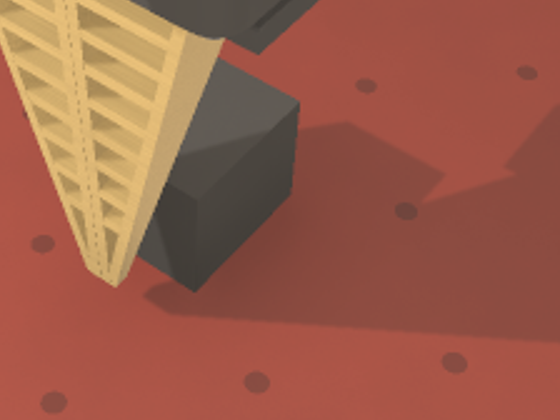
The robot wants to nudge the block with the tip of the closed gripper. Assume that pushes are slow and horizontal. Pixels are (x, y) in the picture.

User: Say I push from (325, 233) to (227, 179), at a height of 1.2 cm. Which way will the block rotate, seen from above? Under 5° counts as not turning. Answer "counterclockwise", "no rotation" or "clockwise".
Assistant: counterclockwise
